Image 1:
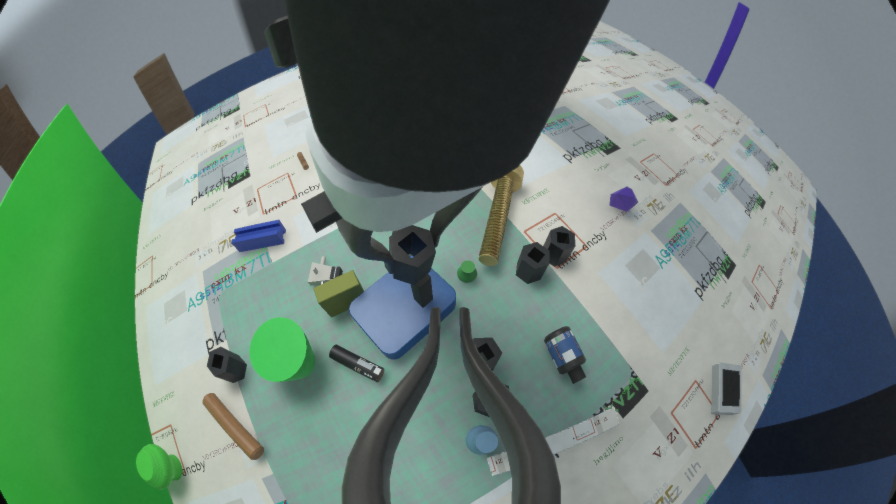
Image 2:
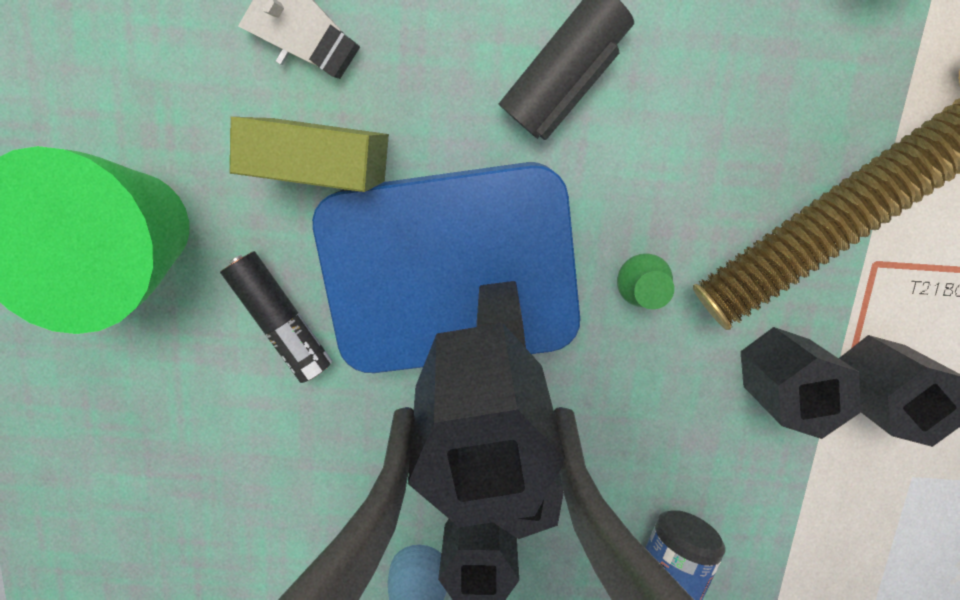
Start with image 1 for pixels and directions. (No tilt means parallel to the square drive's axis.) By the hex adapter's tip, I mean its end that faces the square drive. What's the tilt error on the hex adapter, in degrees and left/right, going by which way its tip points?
8° left

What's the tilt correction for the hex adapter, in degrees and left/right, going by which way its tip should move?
8° right

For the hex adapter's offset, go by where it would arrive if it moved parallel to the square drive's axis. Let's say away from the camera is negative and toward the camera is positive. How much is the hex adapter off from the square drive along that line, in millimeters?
+1.7 mm

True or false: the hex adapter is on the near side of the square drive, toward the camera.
True

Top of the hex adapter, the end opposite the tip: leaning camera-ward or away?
Camera-ward

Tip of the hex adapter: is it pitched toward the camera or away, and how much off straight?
Away, 8°

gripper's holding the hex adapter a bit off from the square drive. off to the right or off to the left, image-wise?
to the left

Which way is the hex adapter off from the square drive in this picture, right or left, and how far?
Left, 5.7 mm

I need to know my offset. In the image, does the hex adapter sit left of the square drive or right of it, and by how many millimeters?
Left of it, 5.7 mm
